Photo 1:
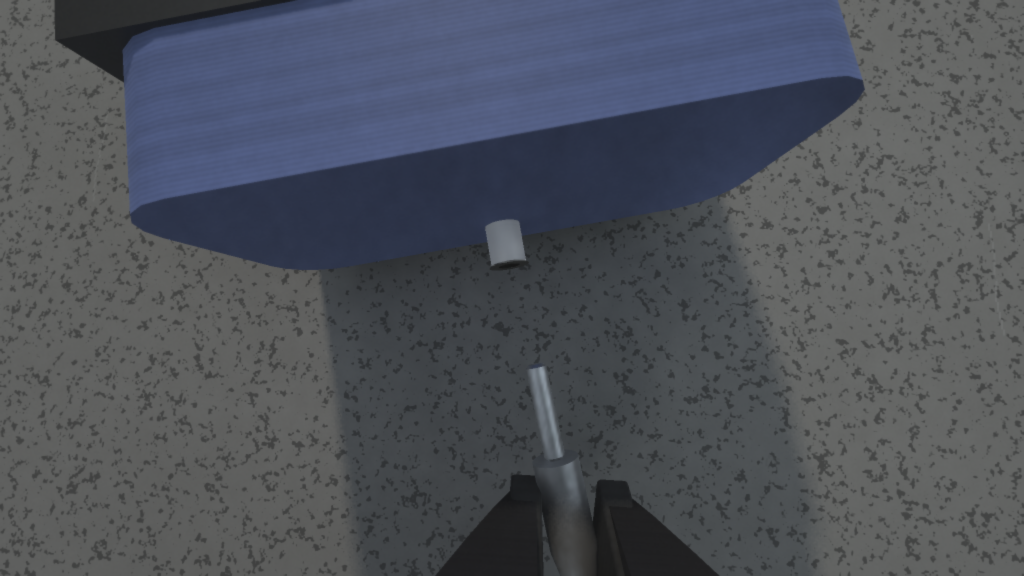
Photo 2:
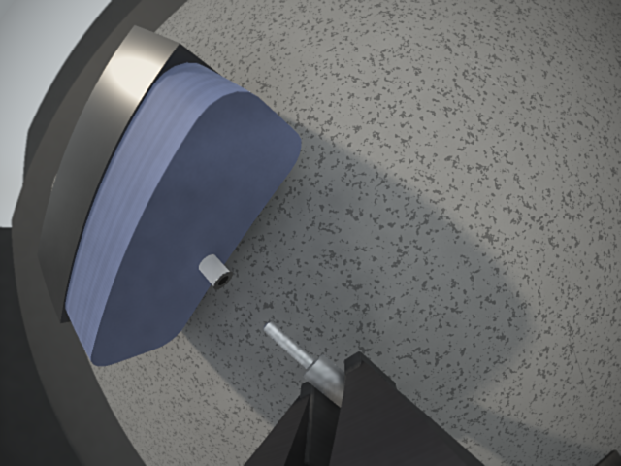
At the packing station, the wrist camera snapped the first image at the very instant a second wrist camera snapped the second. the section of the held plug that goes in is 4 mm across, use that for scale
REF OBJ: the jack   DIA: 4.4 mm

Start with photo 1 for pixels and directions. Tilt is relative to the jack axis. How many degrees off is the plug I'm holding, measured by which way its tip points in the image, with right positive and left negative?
-2°
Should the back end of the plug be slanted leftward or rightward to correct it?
It should be slanted leftward.
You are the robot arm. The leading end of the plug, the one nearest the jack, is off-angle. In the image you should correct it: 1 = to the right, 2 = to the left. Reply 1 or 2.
1
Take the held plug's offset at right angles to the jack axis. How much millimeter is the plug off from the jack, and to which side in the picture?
1.8 mm to the right
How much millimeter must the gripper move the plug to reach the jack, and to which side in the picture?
1.8 mm to the left
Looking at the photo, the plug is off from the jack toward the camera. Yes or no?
Yes
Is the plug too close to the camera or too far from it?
Too close
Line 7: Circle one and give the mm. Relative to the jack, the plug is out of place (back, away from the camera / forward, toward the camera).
Forward, toward the camera, 2.2 mm
